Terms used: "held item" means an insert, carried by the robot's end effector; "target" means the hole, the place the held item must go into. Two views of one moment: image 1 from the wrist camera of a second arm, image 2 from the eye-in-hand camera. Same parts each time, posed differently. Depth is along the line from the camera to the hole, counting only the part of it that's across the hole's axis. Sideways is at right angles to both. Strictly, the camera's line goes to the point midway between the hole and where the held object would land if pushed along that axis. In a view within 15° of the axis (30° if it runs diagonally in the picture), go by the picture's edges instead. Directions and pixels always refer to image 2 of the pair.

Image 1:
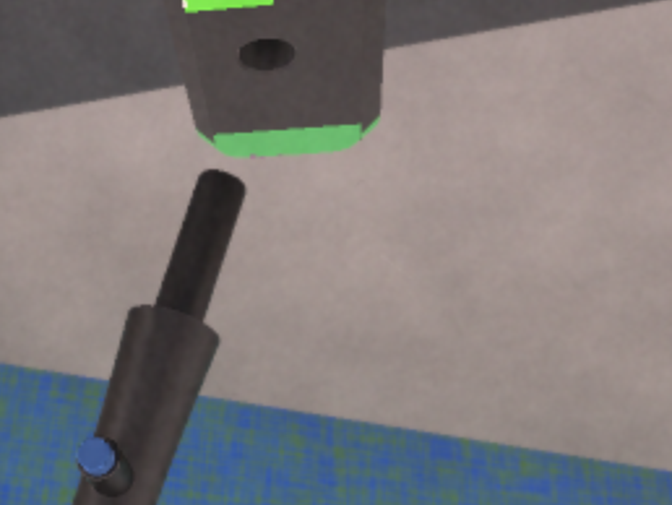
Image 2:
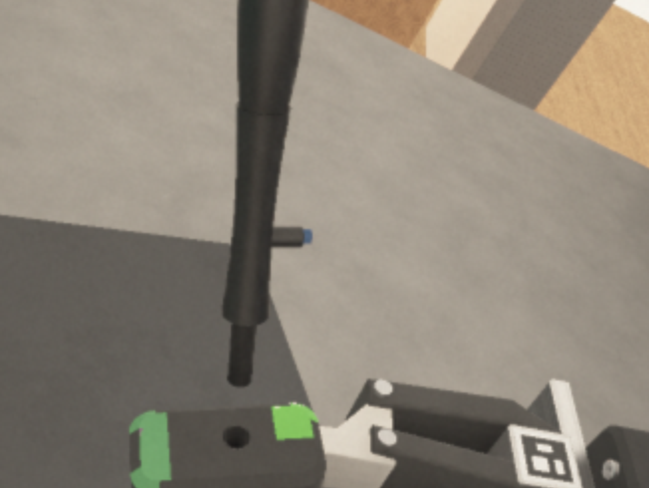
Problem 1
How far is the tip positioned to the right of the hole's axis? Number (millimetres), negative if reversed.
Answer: -0.5
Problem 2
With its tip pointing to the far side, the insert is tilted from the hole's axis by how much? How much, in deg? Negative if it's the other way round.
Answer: -18
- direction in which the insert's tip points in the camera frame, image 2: [-0.08, 0.83, 0.55]

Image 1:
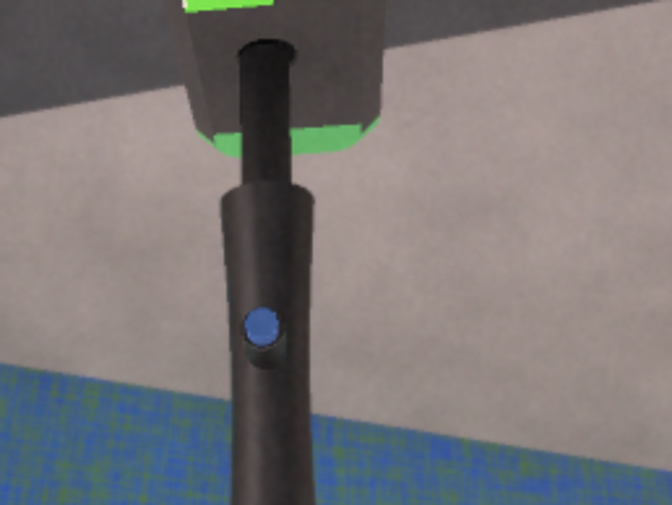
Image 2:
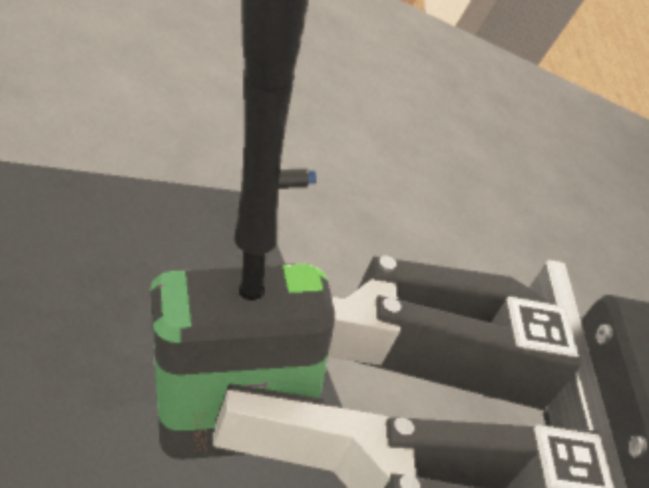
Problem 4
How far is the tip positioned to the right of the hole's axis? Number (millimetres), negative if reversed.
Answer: 0.1
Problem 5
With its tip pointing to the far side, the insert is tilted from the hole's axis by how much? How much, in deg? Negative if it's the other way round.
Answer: 0
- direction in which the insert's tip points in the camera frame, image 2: [-0.05, 0.61, 0.79]

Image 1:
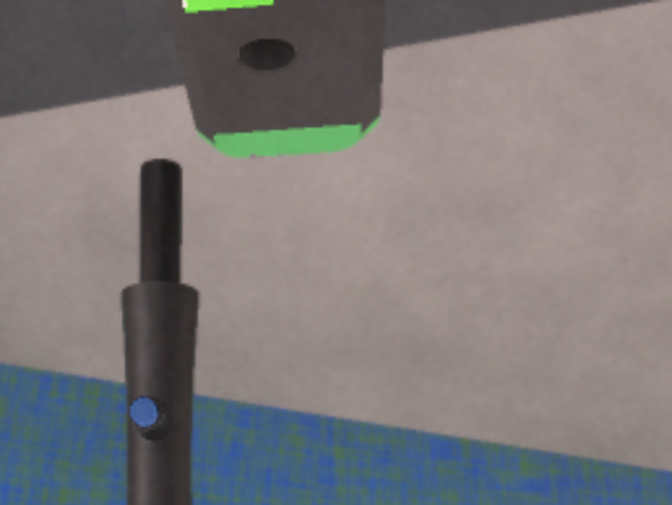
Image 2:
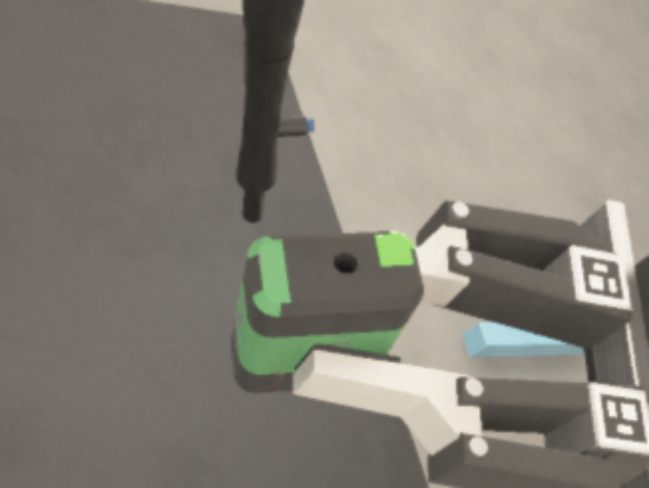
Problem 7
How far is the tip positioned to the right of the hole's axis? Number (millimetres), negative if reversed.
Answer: -23.4
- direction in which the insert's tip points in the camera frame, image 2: [-0.05, 0.40, 0.91]

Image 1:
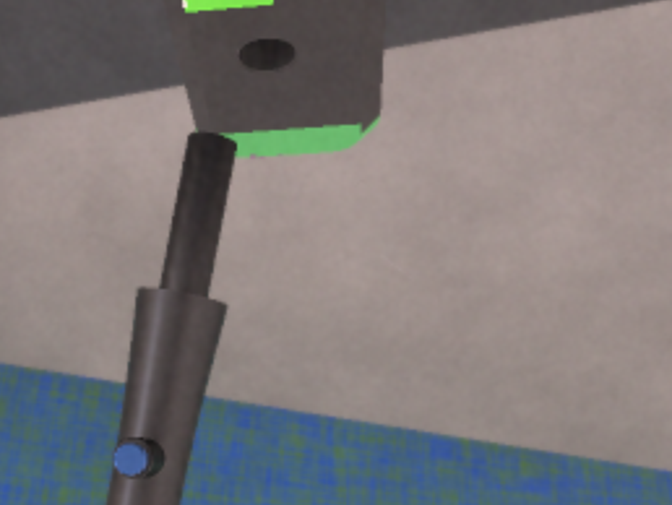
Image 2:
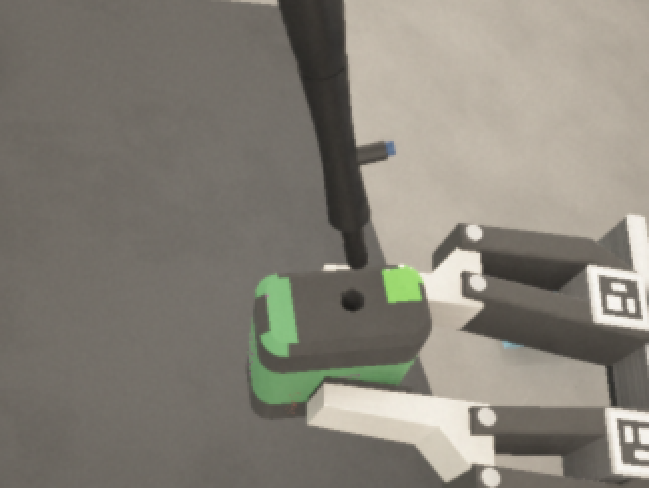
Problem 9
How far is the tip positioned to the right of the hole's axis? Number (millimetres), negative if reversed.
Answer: -1.8
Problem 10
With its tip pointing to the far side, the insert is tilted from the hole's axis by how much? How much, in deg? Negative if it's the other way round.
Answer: -6
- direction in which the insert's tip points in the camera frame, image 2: [0.21, 0.54, 0.82]

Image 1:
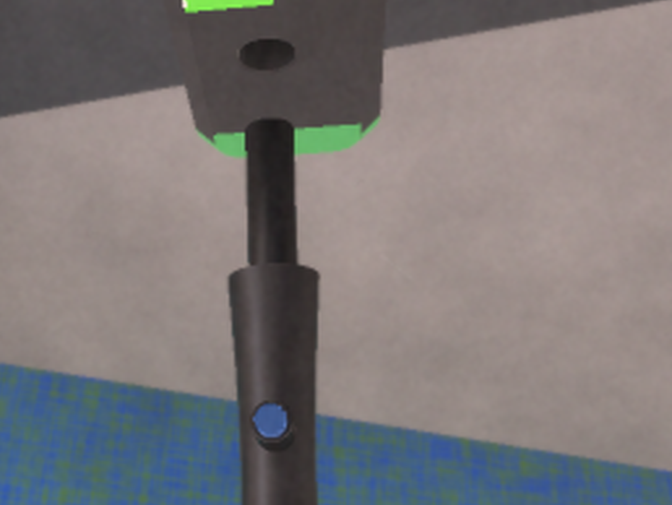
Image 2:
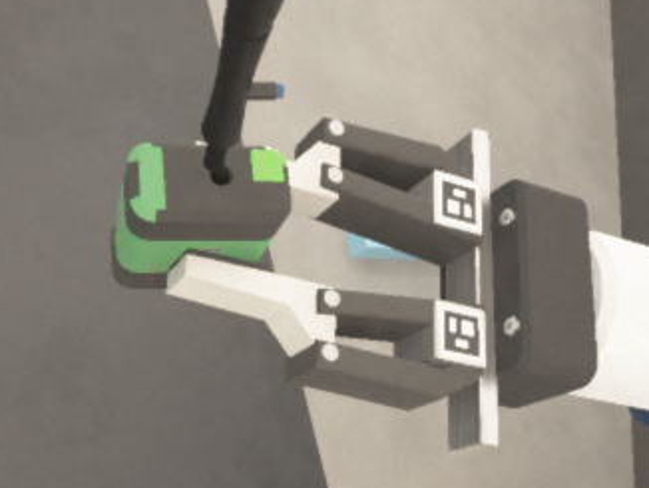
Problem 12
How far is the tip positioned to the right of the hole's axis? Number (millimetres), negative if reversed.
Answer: -2.8
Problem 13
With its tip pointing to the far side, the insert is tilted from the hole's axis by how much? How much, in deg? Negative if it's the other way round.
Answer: 2
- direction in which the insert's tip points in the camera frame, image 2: [-0.15, 0.26, 0.95]

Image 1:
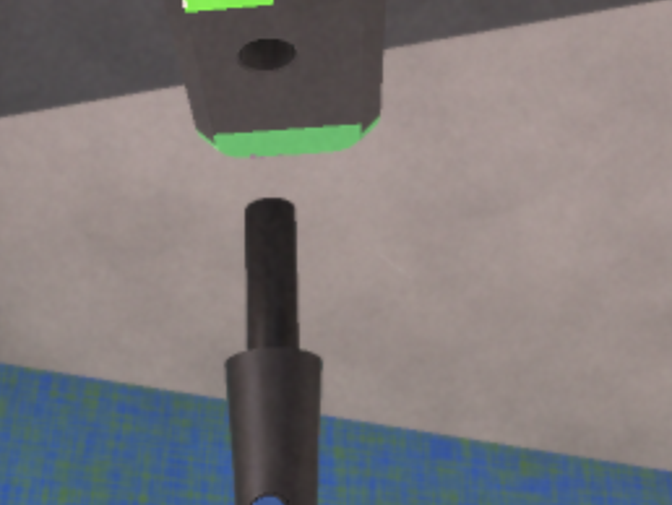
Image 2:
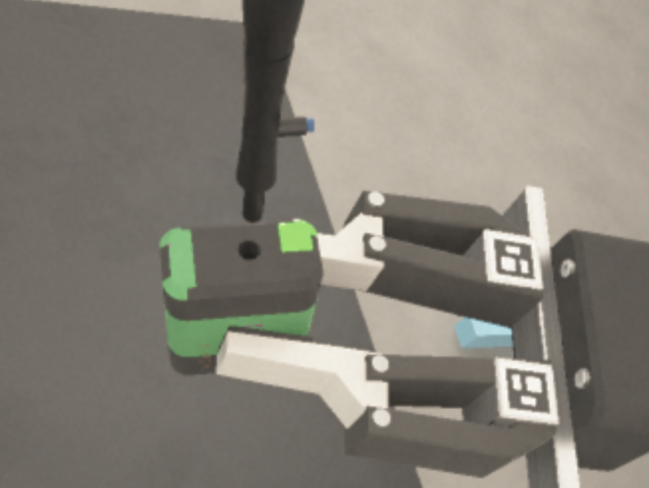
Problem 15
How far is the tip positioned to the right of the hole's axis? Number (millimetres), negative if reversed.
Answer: 0.0
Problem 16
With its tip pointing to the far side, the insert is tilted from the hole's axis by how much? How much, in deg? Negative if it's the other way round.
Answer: 0
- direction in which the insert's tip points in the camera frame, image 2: [-0.05, 0.40, 0.91]
